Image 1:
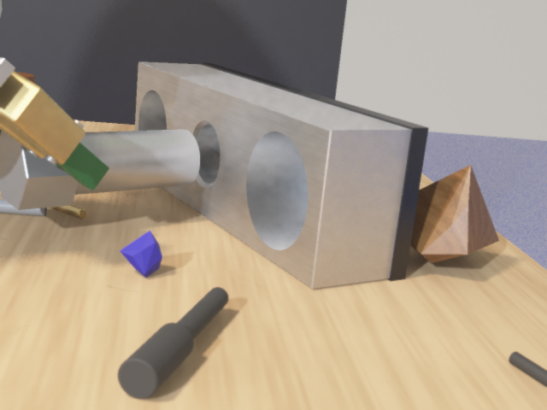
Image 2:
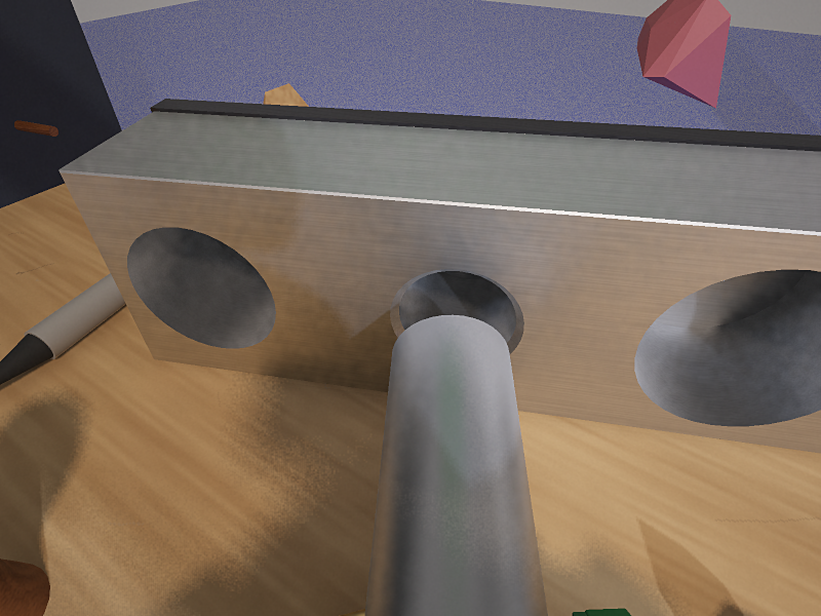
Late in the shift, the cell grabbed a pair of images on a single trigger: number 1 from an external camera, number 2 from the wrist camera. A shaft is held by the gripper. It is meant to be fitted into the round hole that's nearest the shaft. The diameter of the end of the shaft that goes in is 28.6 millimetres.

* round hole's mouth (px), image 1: [204, 154]
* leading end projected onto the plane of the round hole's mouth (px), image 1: [204, 157]
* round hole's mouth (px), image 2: [455, 323]
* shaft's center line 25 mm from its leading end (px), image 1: [141, 160]
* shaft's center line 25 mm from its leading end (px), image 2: [451, 446]
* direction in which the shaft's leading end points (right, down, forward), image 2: [0.05, -0.65, 0.76]
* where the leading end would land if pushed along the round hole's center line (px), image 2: [455, 327]
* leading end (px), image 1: [184, 157]
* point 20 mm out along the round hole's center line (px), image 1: [168, 155]

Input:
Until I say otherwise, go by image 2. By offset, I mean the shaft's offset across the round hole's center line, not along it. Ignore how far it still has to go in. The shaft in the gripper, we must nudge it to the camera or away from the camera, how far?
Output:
To the camera, 1 mm.

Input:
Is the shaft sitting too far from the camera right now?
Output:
Yes

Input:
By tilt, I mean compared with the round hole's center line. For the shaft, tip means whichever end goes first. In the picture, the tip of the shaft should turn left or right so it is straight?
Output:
right
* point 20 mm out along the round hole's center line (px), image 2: [445, 381]
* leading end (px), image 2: [450, 359]

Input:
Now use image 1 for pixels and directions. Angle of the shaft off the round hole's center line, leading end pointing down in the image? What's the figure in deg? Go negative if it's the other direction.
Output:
-1

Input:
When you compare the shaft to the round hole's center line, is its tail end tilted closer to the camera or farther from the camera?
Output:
closer

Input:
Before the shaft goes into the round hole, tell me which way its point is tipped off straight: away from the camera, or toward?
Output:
Away
